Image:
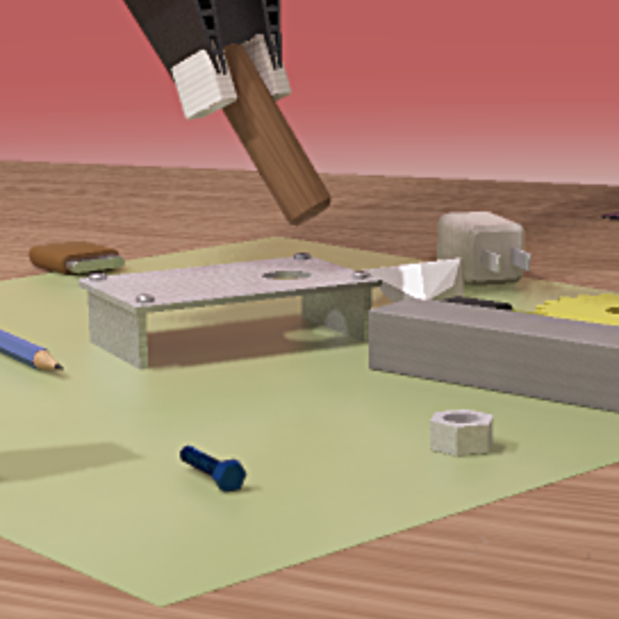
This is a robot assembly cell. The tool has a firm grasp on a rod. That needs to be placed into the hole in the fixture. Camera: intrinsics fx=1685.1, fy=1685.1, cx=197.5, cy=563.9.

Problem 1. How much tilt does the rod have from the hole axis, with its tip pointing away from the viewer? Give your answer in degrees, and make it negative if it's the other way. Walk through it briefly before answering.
If it were straight, the rod would be seen about 81° from end-on
It's seen about 96° from end-on
Its top leans 96 - 81 = 15° away from the viewer, so its tip points toward the viewer
So: -15
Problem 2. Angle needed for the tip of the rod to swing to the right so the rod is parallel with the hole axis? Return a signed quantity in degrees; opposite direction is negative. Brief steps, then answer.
Tip at (313, 215)
50 mm back along its center line: (241, 93)
If it were straight, that would be at (313, 69)
The difference has a component of 72.4 px to the left
At about 2.87 px/mm, that's 72.4 / 2.87 = 25.2 mm
Its top leans asin(25.2 / 50) = 30° that way, so its tip points to the right
So: -30
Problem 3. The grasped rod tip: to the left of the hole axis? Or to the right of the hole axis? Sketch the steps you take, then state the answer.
Tip at (313, 215), hole at (287, 275)
Gap along the axis ≈ 19.3 mm
Pushed straight in, it lands at (313, 270)
Its miss has a component of 25.9 px to the right
Scale that way ≈ 2.81 px/mm
Offset = 25.9 / 2.81 = 9.2 mm
So: right
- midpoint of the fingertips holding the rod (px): (239, 106)
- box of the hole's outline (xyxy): [262, 270, 312, 279]
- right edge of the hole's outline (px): (312, 274)
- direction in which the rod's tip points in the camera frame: [0.51, 0.86, 0.04]
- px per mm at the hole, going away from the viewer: 0.5
